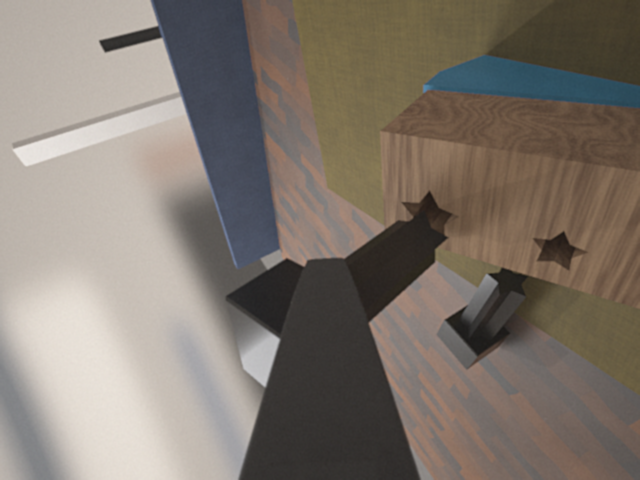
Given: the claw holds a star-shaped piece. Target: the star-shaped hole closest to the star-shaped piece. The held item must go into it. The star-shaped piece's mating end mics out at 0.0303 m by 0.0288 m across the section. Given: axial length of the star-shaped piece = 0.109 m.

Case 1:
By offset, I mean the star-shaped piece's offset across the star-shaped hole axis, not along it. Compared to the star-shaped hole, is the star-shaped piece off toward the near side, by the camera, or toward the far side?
Toward the far side, 8.7 mm.

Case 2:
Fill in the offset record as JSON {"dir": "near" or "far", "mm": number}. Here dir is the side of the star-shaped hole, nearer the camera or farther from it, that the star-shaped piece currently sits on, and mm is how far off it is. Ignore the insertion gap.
{"dir": "far", "mm": 8.7}

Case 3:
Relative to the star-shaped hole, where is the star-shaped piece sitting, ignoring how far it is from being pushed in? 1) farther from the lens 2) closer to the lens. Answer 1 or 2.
1

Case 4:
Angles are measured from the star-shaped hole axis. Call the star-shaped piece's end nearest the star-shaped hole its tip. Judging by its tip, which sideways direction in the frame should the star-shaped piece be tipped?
Left

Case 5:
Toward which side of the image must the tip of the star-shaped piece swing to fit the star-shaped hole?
Left

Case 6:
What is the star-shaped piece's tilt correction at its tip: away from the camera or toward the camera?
The tip needs 4° toward the camera.

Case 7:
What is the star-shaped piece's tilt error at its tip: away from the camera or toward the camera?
The tip is off by 4° away from the camera.
